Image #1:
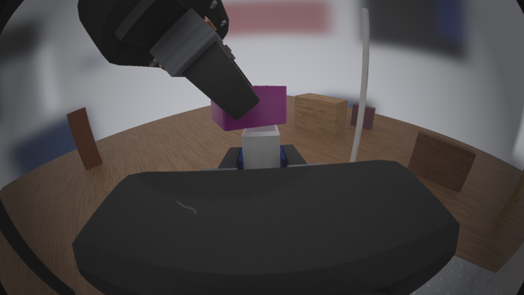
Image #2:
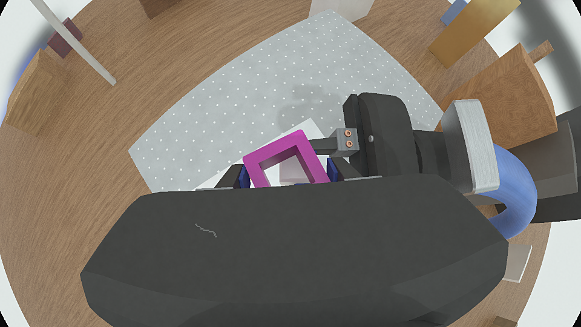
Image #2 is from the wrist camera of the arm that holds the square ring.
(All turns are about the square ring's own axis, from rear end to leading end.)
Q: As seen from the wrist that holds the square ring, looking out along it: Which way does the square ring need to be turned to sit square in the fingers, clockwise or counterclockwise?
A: Clockwise
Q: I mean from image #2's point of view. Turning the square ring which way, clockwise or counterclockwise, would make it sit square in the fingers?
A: Clockwise
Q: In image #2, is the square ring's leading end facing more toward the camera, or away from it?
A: Away
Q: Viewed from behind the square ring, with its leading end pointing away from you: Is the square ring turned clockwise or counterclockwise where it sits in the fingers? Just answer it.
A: Counterclockwise
